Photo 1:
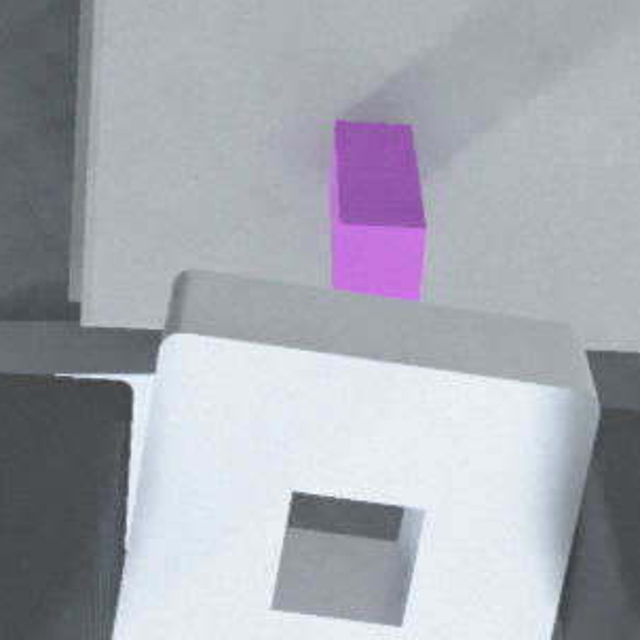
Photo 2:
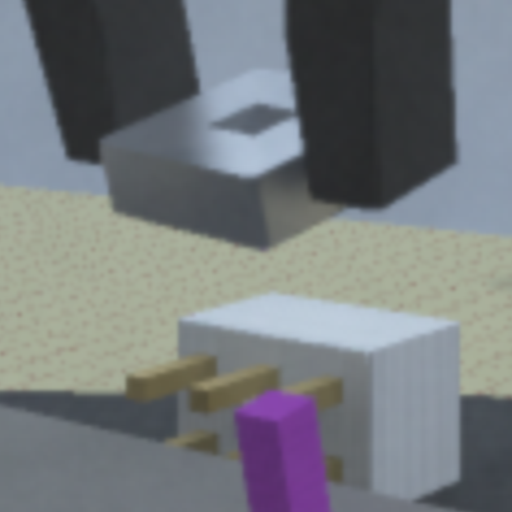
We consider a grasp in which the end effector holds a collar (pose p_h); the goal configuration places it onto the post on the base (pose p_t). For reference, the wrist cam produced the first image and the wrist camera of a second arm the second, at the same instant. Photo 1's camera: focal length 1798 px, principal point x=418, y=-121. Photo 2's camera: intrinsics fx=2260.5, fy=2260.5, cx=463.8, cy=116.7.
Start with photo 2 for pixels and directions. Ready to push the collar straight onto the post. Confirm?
Not yet. Tilt the collar's rear end 3° away from the camera, pivoting on its leading end. Turn it 5° counterclockwise, as seen from its rear end. Shift the collar 2.6 mm left and 1.3 mm away from the camera. Then push it straight on.
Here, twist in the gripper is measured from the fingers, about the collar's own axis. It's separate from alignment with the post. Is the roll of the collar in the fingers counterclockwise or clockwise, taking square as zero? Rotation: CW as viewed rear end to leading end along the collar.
clockwise
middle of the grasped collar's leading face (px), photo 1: x=347, y=478
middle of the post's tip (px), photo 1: x=379, y=266
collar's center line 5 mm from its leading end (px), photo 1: x=347, y=528
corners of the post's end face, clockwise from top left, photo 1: x=339, y=224, x=426, y=228, x=419, y=307, x=332, y=303
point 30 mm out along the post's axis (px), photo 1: x=402, y=530
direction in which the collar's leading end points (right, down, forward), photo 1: [-0.04, -0.22, 0.97]
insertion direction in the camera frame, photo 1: [-0.06, -0.27, 0.96]
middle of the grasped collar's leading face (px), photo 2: x=267, y=190
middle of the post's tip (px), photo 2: x=274, y=404
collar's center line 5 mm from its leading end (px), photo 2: x=259, y=145
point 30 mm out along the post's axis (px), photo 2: x=233, y=136
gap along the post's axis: 24.1 mm
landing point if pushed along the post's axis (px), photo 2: x=299, y=405
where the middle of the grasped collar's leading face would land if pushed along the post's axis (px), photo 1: x=339, y=275
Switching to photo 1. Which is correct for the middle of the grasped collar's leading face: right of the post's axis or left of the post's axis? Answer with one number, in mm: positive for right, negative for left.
-2.9
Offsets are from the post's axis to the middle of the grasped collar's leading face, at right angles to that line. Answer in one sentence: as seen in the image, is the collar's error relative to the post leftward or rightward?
Its error is leftward.
